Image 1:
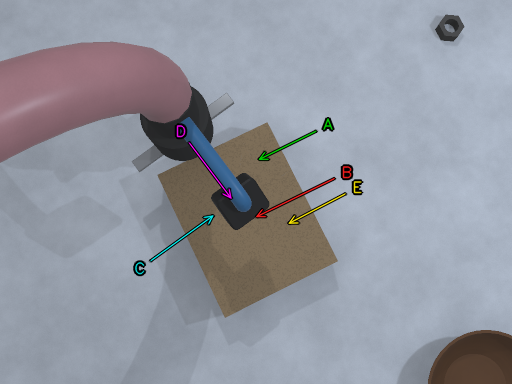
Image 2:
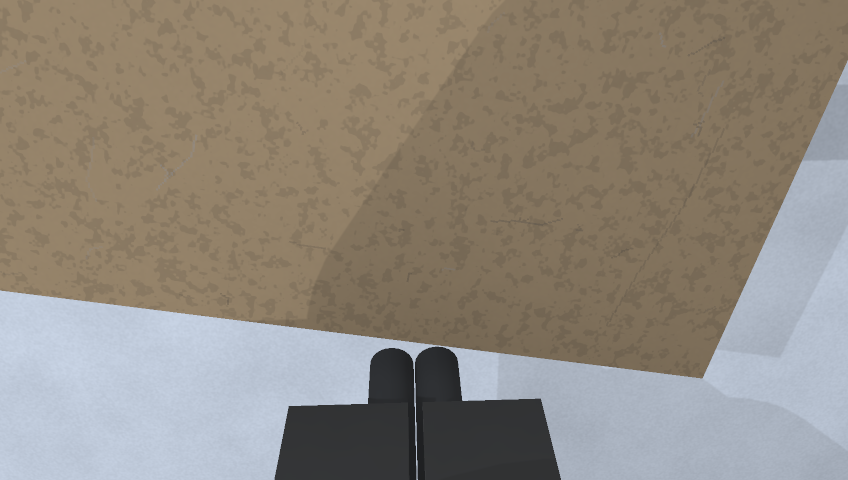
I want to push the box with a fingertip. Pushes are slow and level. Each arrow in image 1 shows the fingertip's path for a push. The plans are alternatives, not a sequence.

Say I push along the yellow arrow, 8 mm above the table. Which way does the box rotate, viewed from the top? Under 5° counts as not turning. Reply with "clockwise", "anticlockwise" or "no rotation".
clockwise

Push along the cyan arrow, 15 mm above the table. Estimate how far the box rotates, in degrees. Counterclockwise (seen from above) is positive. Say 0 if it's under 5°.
-9

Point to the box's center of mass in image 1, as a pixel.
[246, 219]
